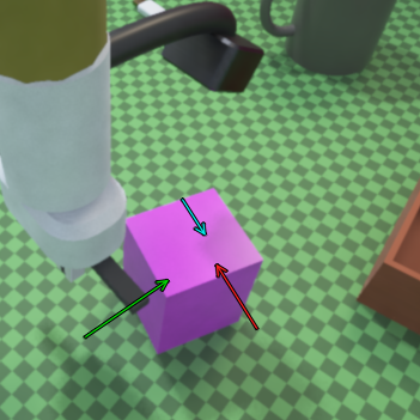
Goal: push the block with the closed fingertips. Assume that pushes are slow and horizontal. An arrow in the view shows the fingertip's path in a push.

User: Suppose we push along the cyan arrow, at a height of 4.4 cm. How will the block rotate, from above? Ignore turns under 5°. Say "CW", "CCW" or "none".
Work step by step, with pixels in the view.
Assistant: The push goes from (182, 199) to (204, 234).
In the view, it goes mostly down.
The center of mass is at (184, 273). Projected to the push's height, it's at (185, 268).
The push's line passes right of the center of mass.
Pushing down, right of the center of mass, turns it clockwise.
Answer: CW
